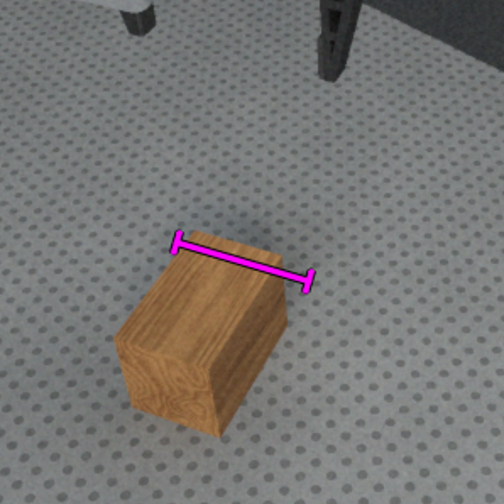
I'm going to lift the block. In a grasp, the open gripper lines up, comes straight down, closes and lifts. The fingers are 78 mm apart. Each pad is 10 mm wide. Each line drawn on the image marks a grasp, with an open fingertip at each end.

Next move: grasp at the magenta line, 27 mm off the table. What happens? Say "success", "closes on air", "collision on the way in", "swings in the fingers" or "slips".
closes on air
